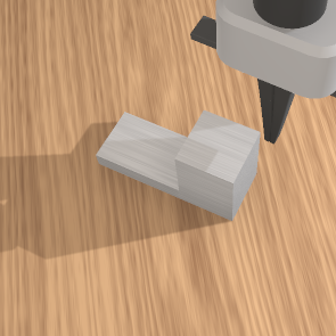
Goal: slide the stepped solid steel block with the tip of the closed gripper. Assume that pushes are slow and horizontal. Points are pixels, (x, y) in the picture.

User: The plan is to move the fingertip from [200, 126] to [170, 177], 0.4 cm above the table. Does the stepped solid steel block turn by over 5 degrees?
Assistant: Yes.
